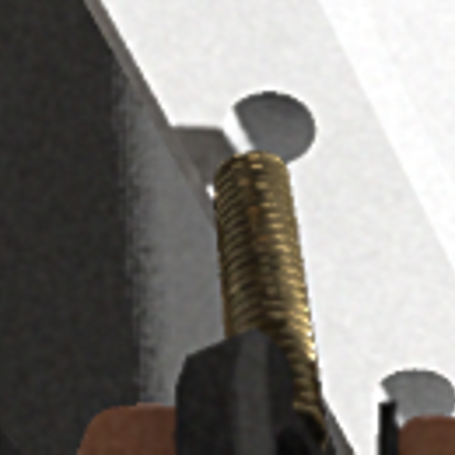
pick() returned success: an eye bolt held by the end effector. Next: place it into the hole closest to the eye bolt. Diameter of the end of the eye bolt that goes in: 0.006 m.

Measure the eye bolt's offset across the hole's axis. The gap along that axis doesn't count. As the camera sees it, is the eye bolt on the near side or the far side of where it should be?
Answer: the far side

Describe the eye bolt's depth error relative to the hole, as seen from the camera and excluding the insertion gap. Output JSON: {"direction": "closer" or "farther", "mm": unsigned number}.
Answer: {"direction": "farther", "mm": 3}

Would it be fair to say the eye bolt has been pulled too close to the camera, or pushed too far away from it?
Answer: pushed

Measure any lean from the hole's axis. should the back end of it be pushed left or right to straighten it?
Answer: left

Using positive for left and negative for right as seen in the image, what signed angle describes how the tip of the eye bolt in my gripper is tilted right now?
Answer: 7°

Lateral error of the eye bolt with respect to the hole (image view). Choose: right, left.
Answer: Left

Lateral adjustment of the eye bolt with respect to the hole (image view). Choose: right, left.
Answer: Right

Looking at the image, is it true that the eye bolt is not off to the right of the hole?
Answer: Yes
